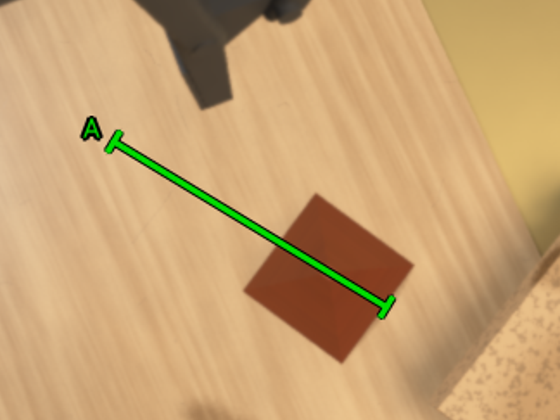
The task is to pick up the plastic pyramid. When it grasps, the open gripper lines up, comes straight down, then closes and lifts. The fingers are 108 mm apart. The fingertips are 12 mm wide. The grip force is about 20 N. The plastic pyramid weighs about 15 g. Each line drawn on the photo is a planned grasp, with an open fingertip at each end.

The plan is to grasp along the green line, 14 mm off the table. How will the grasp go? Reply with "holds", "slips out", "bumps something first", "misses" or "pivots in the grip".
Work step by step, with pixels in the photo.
Open fingertips: [113, 141] and [386, 307]
Way in: clear.
The fingers overlap it by 9 mm from their tips.
They meet a corner or a slope.
That's too steep for friction to hold.
Answer: slips out
